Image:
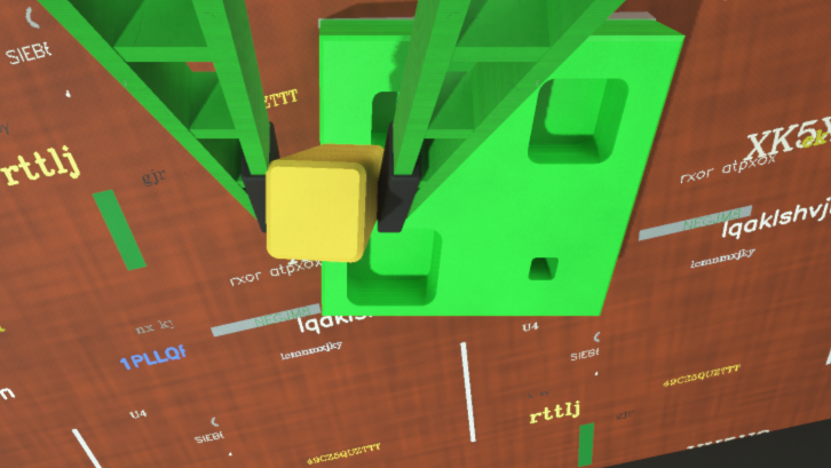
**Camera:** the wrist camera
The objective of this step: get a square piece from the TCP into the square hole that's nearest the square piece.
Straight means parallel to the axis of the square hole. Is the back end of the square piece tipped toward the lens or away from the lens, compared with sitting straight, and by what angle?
Toward the lens, 20°
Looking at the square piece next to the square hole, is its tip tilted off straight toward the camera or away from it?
Its tip is tilted off away from the camera.
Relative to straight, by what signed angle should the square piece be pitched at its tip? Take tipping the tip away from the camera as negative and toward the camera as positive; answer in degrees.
+20°
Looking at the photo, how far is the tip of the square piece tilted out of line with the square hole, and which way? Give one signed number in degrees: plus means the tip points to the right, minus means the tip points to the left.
4°
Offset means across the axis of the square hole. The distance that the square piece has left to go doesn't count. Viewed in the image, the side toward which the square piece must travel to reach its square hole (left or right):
Right
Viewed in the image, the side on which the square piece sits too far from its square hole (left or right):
Left
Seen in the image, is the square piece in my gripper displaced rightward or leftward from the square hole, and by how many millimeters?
Leftward, 18.5 mm
